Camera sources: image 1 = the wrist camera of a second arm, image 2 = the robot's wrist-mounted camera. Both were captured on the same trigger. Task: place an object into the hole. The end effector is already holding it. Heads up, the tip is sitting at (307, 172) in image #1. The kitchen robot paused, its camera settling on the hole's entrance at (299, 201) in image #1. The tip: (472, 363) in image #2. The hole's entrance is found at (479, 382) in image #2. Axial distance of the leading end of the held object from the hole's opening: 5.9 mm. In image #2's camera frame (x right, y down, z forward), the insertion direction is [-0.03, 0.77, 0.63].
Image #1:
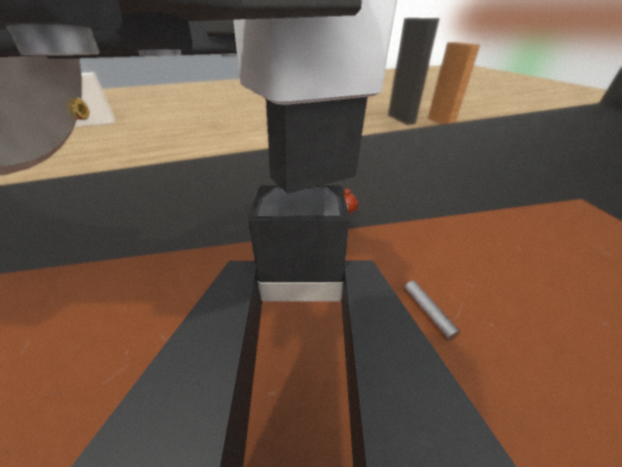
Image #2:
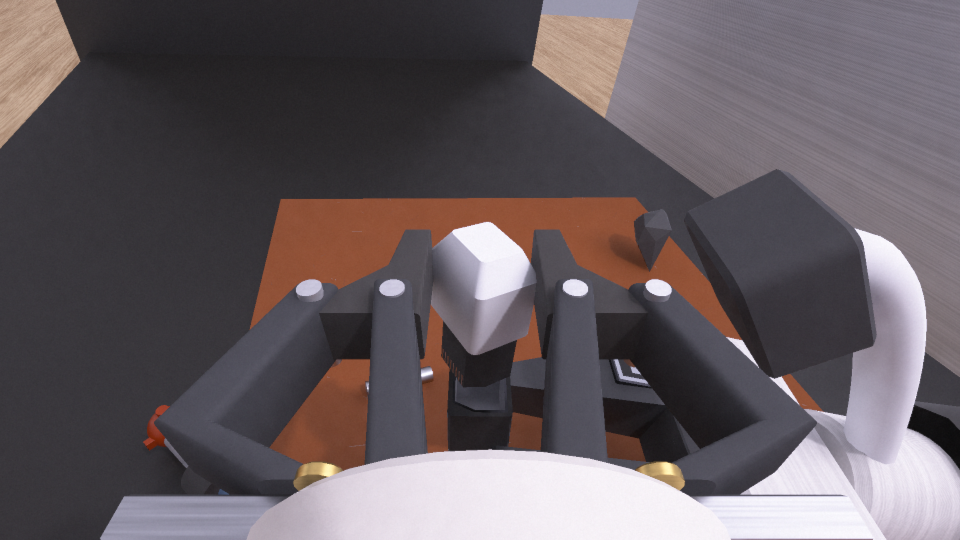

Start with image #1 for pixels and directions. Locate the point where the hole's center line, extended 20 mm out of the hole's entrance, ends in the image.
(296, 104)
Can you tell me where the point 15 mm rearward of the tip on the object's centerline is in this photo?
(310, 98)
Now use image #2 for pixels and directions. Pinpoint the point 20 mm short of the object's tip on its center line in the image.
(479, 306)
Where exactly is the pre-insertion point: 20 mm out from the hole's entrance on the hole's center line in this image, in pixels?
(482, 331)
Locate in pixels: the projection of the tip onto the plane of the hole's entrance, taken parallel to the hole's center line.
(472, 377)
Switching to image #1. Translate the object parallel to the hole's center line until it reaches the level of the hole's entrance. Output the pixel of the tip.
(307, 196)
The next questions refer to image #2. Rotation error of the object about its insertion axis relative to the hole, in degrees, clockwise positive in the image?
-31.1
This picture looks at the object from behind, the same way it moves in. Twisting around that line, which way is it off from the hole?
Counterclockwise.
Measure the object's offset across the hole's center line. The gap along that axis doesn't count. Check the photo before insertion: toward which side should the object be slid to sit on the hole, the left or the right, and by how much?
The right, 2 mm
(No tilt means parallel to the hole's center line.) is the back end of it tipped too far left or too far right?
right
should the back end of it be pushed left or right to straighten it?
left
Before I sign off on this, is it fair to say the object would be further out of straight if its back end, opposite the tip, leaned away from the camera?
Yes
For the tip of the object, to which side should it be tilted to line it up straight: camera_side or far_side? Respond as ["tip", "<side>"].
["tip", "far_side"]
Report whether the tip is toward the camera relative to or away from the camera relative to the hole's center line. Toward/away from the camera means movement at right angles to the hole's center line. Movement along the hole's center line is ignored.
Away
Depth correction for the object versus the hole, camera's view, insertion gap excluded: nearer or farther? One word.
nearer
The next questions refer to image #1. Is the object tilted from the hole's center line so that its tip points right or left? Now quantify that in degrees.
2.4° left
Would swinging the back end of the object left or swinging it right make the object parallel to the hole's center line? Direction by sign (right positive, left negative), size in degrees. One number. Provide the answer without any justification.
-2.4
